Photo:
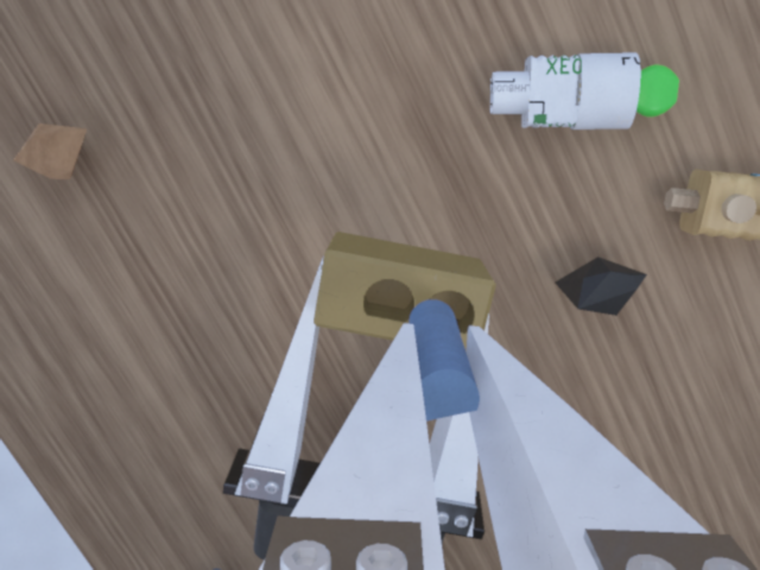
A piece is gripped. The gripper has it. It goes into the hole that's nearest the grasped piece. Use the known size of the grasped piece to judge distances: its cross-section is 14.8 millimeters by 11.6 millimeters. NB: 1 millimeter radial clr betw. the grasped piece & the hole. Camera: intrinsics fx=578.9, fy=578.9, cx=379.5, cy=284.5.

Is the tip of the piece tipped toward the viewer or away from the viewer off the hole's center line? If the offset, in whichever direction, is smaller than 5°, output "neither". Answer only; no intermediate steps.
neither
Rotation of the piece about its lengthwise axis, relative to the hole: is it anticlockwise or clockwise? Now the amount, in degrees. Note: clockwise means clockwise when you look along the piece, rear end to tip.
Anticlockwise, 25°
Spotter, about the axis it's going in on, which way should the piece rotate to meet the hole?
Clockwise
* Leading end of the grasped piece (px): x=432, y=321
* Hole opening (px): x=448, y=315
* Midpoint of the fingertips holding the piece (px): x=438, y=354
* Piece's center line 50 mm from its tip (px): x=444, y=387
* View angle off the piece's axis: 19°
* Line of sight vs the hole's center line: 20°
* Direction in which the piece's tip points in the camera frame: [0.03, -0.25, 0.97]
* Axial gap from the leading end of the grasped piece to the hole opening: 5 mm
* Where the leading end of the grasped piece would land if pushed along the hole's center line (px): x=431, y=316
